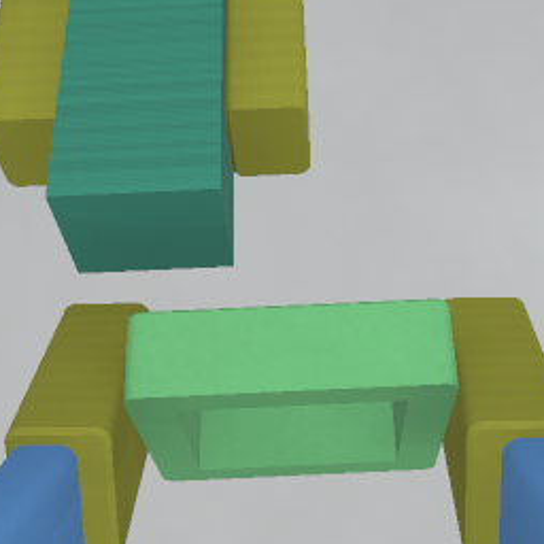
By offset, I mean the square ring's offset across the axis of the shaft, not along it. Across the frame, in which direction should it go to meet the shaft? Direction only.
left
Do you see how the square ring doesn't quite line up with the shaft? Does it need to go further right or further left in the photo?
It needs to go further left.
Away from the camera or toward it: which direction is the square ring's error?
Away from the camera.
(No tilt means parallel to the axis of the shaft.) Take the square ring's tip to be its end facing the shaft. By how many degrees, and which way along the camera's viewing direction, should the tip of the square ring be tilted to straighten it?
2° away from the camera
